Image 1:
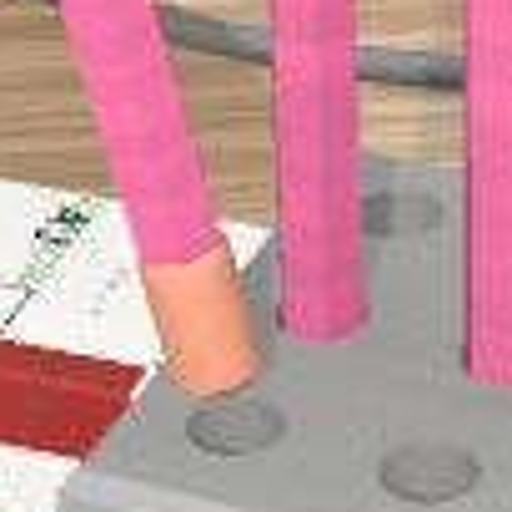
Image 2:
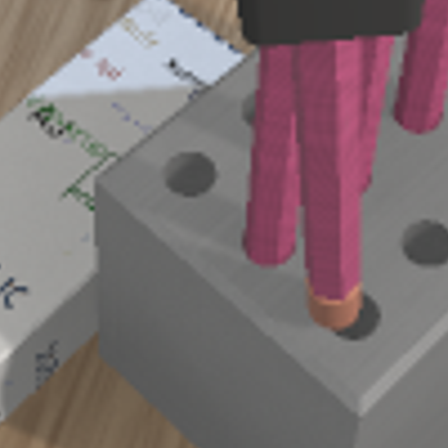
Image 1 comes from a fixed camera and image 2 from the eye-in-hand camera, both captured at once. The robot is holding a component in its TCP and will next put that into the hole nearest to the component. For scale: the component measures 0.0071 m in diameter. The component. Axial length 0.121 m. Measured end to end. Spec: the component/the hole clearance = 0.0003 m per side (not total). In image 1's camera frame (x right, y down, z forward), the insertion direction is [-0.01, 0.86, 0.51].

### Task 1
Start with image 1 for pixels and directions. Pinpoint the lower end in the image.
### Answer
[220, 377]

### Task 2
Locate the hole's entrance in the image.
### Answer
[236, 425]

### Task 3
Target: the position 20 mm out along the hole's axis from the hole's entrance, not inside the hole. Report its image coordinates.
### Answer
[224, 197]

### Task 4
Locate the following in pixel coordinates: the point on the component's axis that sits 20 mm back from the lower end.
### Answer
[152, 151]

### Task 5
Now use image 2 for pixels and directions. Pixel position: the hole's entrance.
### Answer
[352, 314]

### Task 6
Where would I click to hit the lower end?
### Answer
[333, 306]

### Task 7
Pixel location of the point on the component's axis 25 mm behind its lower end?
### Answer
[331, 241]

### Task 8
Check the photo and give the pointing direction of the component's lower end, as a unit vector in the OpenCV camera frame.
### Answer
[0.00, 0.50, 0.87]

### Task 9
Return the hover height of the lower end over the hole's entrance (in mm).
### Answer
2.7

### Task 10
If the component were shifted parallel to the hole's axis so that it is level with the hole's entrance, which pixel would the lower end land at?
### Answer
[332, 315]

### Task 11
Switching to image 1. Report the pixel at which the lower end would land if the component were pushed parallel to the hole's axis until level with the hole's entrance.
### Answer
[221, 406]

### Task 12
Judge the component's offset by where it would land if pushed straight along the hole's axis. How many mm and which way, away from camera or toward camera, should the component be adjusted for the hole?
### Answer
2.5 mm toward the camera.

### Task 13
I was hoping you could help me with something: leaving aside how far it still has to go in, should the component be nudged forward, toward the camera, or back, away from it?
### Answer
forward

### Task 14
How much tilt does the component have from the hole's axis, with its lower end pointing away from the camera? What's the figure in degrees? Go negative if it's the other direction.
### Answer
-2

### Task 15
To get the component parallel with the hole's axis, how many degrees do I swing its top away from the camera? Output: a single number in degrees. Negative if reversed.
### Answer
-2

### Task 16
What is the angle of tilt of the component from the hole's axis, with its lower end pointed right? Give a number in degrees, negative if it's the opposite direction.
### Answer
12
